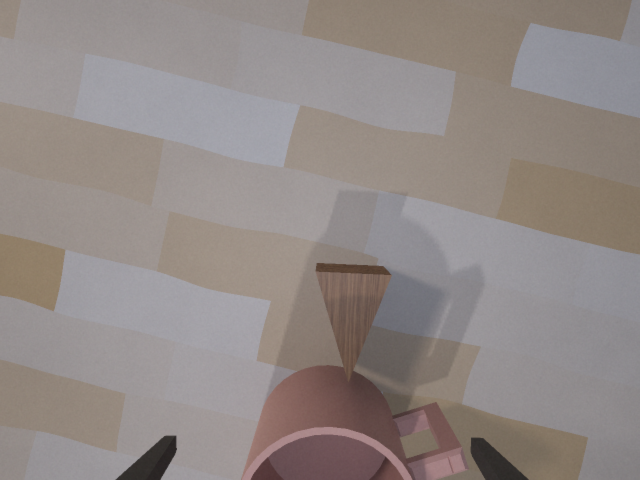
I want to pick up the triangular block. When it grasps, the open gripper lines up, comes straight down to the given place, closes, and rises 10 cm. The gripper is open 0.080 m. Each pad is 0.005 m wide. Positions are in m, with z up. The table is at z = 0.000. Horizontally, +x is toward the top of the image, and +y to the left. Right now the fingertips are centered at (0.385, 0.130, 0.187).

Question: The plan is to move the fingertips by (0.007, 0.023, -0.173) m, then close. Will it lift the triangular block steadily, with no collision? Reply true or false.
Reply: false
